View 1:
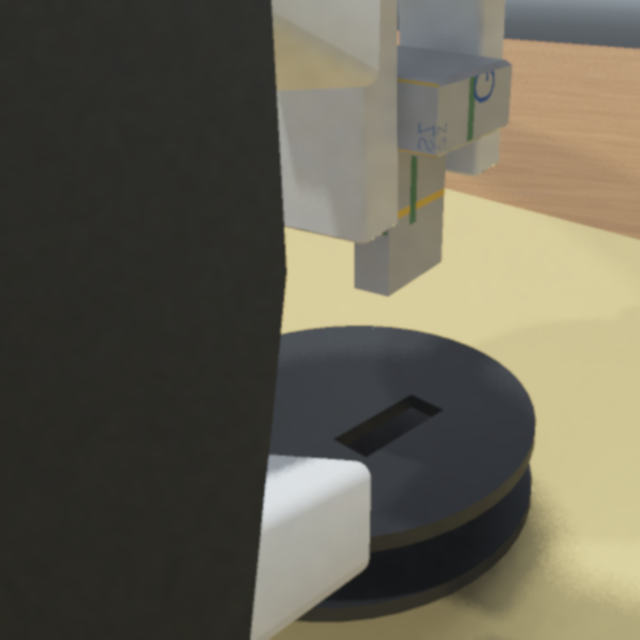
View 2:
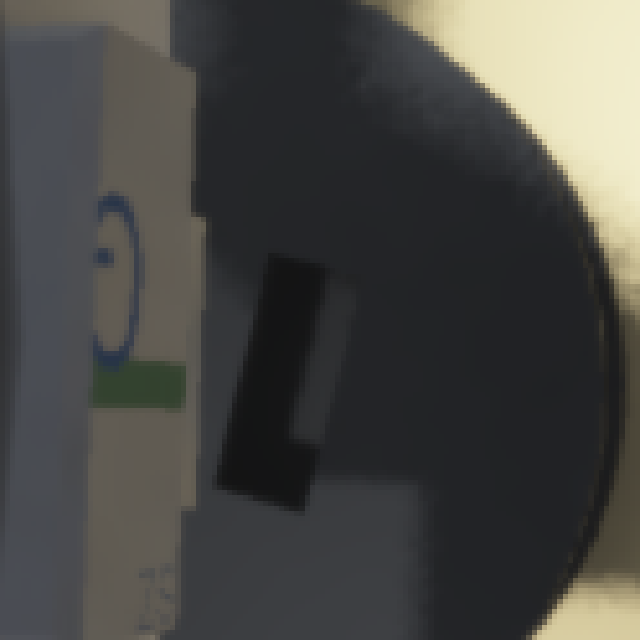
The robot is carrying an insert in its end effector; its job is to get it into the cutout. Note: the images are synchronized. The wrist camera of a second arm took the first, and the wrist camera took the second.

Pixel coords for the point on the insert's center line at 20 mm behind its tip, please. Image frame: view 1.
[401, 176]

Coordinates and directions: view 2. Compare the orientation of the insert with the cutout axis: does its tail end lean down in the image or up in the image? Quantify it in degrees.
2° up

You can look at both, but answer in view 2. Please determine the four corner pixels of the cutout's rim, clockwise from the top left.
[269, 252], [362, 276], [303, 514], [212, 486]

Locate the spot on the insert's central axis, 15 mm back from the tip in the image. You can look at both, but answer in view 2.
[60, 353]

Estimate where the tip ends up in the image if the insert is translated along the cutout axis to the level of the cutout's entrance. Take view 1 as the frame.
[400, 420]

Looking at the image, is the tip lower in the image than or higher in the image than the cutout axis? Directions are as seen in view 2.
Higher

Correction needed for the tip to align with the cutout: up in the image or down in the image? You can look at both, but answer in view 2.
Down

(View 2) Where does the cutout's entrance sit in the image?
[286, 383]

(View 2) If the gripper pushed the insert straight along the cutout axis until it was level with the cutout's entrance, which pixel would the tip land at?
[298, 360]

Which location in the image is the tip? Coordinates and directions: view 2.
[153, 361]

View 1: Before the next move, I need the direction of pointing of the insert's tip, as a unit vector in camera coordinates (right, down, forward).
[-0.06, 0.93, 0.36]

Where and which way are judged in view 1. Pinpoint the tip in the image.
[399, 274]

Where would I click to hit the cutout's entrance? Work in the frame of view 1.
[390, 424]

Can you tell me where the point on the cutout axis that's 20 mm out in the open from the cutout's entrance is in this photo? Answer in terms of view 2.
[207, 387]

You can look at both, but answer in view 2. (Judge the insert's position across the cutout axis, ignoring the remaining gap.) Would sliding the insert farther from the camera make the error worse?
No

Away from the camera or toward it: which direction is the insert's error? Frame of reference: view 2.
Toward the camera.

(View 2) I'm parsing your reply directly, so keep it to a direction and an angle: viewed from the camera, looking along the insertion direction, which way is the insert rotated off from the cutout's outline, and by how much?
counterclockwise 14°

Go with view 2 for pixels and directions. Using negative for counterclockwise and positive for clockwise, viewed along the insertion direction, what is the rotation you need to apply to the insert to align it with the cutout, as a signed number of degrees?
+14°

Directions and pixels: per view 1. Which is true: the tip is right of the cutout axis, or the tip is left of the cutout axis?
Right
